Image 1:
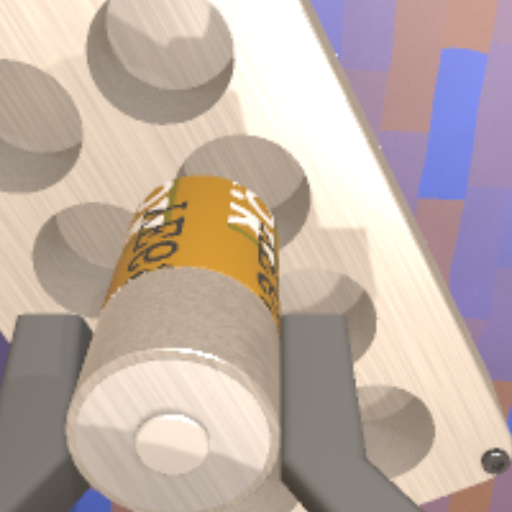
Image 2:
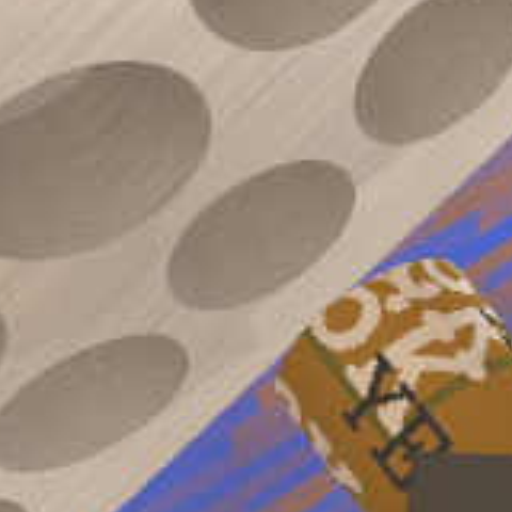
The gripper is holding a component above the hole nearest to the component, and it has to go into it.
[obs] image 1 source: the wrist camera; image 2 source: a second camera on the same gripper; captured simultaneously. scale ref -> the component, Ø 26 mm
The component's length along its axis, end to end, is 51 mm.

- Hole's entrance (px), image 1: [241, 199]
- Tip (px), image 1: [203, 243]
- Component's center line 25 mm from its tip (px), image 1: [191, 324]
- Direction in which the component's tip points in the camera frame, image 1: [0.00, -0.41, 0.91]
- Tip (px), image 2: [370, 333]
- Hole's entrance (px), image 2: [265, 237]
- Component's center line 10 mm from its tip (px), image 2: [418, 394]
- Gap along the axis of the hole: 0.0218 m
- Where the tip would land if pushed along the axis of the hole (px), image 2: [270, 207]
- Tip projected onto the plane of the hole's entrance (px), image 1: [212, 189]

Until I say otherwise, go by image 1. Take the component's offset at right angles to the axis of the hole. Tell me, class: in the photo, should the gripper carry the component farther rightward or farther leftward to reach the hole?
It should carry it farther rightward.

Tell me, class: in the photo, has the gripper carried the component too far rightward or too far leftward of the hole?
It has carried it too far leftward.

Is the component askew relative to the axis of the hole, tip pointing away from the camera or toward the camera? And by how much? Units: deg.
0.0°

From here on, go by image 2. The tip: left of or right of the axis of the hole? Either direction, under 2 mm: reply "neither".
Right

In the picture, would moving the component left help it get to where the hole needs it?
Yes
